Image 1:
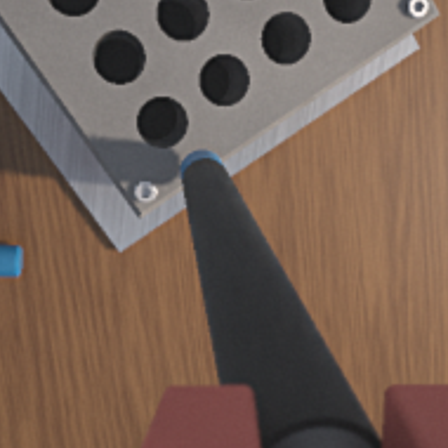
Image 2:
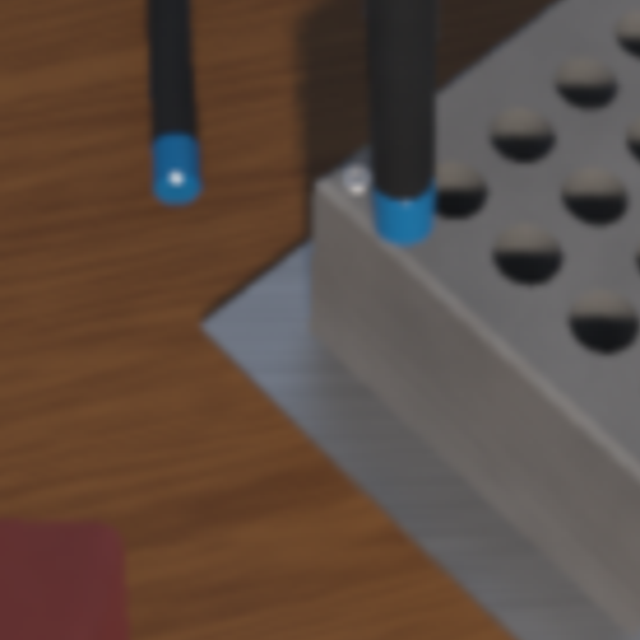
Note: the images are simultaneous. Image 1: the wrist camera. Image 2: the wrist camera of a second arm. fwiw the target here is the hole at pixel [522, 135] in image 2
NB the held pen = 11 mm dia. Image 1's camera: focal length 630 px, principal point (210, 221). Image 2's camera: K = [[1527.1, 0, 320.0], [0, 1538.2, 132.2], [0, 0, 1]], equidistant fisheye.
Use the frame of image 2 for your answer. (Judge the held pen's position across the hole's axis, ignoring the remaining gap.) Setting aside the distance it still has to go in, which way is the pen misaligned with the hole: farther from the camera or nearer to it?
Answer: Nearer
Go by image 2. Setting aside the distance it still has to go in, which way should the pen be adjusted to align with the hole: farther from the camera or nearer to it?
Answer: Farther
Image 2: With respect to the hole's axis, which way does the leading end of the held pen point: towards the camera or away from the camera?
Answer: Towards
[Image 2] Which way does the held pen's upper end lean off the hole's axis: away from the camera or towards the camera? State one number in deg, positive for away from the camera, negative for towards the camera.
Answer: 3
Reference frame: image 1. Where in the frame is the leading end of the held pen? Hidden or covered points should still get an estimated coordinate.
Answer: (201, 170)
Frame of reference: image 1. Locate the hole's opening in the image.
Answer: (119, 57)
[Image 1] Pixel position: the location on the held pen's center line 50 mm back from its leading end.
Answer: (221, 225)
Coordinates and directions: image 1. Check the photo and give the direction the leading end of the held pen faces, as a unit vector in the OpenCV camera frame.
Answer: [-0.08, -0.27, 0.96]
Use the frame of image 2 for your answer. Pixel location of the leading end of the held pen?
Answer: (403, 223)
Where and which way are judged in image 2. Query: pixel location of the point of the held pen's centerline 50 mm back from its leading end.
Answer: (401, 26)
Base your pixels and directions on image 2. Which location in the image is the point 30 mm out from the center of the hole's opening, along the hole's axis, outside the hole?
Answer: (544, 33)
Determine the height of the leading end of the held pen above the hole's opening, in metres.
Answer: 0.006 m
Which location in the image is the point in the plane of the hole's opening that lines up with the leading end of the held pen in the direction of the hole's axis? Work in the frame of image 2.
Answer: (401, 240)
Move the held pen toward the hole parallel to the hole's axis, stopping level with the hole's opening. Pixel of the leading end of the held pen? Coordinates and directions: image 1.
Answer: (198, 168)
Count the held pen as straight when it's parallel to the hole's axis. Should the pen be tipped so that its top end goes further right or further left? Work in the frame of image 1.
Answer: right
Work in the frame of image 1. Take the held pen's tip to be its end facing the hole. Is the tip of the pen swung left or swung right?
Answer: It's swung right.
